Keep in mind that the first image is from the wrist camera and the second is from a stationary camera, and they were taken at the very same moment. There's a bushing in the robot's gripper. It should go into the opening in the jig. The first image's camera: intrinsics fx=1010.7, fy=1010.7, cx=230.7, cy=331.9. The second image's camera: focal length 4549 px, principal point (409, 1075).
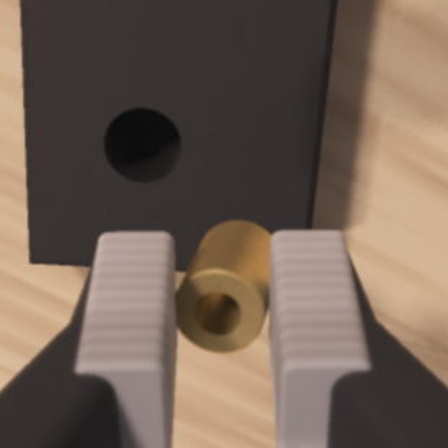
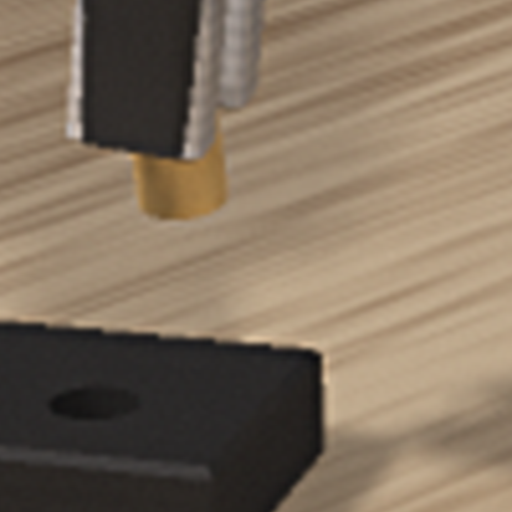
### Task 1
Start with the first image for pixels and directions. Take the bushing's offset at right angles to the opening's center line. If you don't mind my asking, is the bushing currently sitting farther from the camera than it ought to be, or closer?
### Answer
farther
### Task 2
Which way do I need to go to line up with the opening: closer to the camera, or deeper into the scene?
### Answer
Closer to the camera.
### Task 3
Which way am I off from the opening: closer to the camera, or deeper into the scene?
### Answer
Deeper into the scene.
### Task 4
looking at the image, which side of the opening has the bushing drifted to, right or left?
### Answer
right
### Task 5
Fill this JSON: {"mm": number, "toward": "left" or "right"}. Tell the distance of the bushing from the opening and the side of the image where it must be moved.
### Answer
{"mm": 16.1, "toward": "left"}
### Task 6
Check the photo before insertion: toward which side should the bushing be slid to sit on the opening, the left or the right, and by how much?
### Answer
The left, 16.1 mm
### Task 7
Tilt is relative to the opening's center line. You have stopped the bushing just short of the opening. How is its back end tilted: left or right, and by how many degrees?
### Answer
Left, 10°
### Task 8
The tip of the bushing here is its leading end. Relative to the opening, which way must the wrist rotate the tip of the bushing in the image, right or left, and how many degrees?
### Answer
Left, 10 degrees
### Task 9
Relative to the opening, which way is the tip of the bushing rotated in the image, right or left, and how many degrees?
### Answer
Right, 10 degrees
